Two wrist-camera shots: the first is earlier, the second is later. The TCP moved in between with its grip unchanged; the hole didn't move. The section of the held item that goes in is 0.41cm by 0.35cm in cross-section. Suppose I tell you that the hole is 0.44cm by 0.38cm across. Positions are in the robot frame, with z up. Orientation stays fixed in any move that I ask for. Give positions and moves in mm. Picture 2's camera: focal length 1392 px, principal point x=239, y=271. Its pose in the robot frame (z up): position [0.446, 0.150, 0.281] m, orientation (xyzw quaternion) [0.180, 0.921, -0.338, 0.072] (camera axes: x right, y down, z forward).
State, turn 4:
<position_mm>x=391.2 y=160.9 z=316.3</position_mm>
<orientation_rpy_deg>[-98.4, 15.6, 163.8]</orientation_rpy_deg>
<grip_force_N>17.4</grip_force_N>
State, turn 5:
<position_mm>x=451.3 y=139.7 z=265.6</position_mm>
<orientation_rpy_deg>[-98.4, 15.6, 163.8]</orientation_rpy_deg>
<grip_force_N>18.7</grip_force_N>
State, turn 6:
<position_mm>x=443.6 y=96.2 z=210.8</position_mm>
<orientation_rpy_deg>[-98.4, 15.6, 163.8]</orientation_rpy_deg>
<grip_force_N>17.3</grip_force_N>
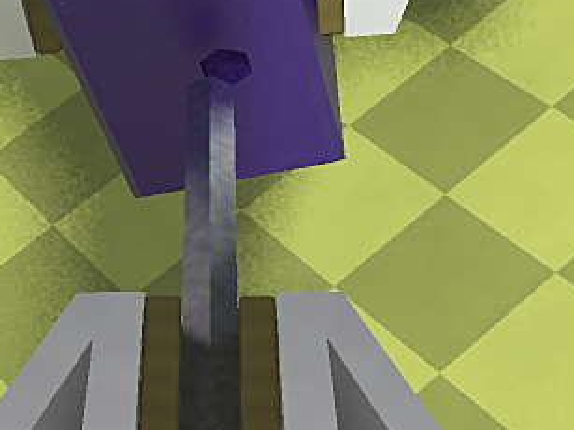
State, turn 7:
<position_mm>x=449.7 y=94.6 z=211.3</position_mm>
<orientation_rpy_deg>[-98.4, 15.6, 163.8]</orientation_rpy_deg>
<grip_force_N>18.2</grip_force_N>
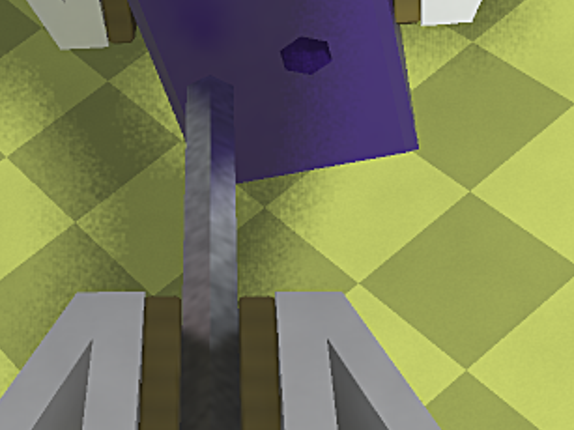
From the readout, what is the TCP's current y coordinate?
94.6 mm

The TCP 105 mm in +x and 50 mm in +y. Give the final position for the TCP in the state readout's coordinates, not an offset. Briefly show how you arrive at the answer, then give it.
Now at x=449.7 y=94.6 z=211.3
Move by x=105.0 y=50.0 z=0.0
x: 449.7 + 105.0 = 554.7
y: 94.6 + 50.0 = 144.6
z: 211.3 + 0.0 = 211.3
=> x=554.7 y=144.6 z=211.3
